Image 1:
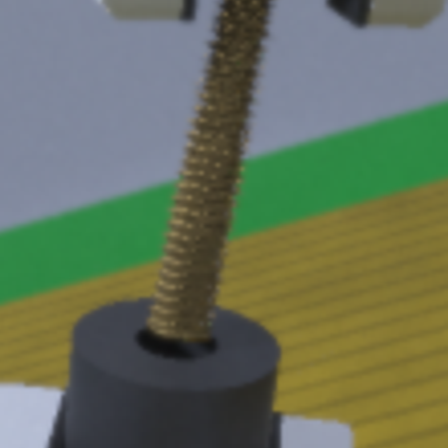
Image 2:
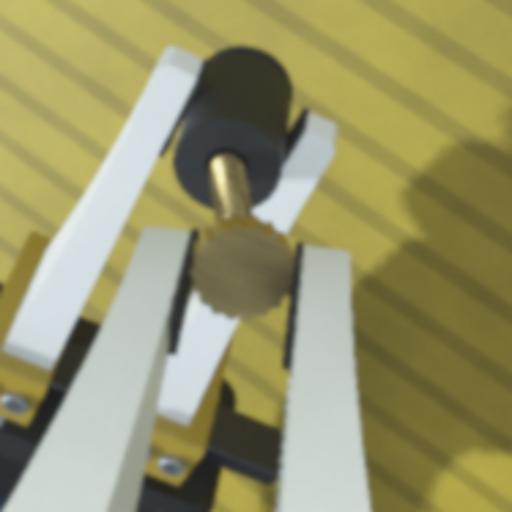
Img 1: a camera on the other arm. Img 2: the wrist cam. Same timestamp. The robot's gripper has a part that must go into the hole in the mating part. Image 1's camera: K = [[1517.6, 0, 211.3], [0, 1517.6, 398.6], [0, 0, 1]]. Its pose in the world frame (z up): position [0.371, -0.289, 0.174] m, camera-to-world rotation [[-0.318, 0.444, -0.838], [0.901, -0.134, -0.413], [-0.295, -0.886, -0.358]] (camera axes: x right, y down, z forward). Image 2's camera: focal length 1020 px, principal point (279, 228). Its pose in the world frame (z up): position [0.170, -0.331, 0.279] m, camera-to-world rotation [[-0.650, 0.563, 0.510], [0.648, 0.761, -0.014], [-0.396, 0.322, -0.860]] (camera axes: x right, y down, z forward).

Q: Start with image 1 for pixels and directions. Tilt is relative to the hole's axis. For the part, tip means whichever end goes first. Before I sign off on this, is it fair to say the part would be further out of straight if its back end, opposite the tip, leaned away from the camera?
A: Yes
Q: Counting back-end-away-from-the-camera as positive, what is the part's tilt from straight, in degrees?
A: 13 degrees
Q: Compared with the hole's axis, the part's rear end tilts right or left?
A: Right
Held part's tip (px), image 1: (177, 333)
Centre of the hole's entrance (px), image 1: (176, 341)
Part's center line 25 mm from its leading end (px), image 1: (236, 47)
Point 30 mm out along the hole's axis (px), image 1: (211, 0)
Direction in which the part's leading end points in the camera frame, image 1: [-0.20, 0.95, 0.24]
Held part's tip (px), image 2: (226, 170)
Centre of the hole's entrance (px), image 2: (227, 167)
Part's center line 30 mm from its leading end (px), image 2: (239, 251)
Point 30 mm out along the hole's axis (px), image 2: (202, 277)
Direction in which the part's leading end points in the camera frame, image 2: [-0.11, -0.43, 0.90]
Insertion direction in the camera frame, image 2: [0.08, -0.58, 0.81]
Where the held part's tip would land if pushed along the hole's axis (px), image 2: (227, 167)
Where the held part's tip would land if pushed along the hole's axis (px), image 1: (177, 341)
